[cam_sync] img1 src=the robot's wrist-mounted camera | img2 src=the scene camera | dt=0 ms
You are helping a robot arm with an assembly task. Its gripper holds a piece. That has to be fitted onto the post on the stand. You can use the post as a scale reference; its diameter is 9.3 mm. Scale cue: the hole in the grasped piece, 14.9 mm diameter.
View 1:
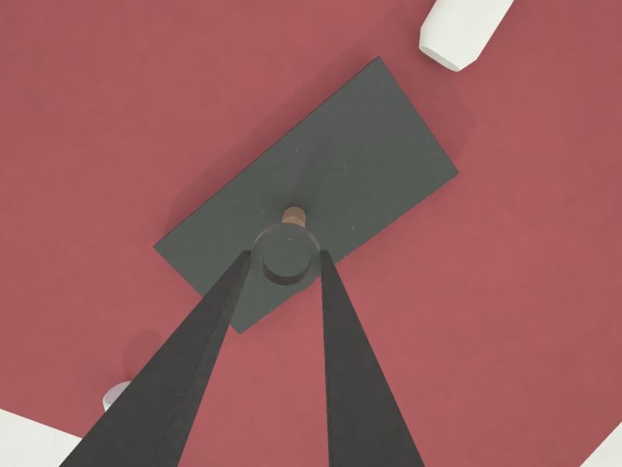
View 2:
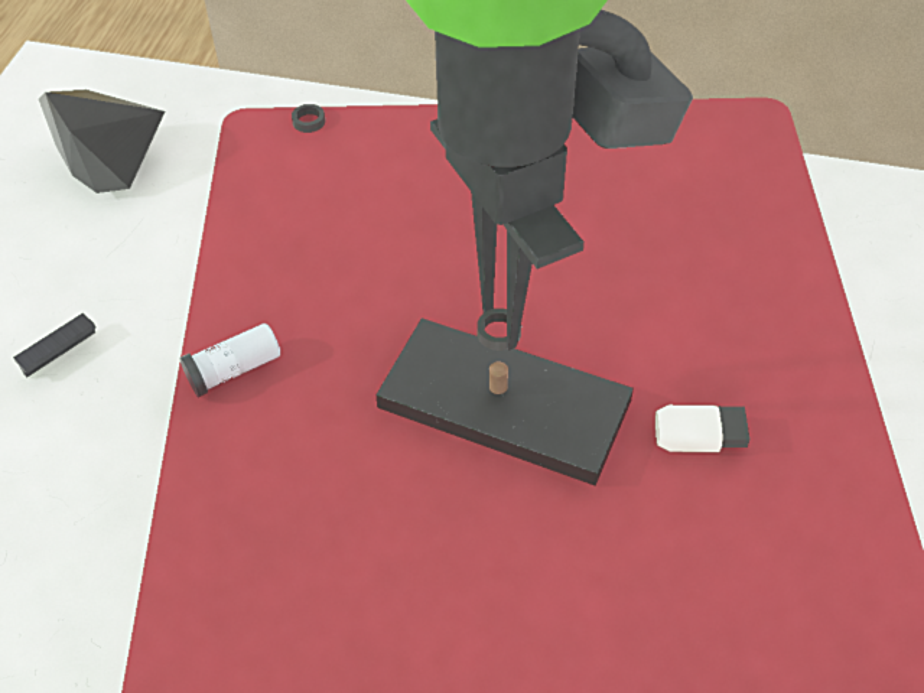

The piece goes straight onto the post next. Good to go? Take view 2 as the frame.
Yes. It's lined up and straight, so slide it straight on.
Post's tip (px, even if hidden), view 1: (292, 230)
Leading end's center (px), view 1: (286, 254)
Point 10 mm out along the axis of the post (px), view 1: (290, 238)
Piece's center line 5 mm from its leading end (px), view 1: (285, 260)
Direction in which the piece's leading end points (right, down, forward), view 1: [0.00, -0.32, 0.95]
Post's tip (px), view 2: (498, 366)
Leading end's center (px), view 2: (499, 333)
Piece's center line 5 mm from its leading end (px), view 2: (499, 327)
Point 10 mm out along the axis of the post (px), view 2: (499, 354)
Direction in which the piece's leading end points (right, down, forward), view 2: [0.01, 0.62, 0.78]
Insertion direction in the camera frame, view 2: [0.01, 0.62, 0.79]
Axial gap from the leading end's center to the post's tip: 25.5 mm
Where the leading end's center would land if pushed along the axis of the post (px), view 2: (498, 365)
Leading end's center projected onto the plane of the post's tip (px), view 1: (290, 230)
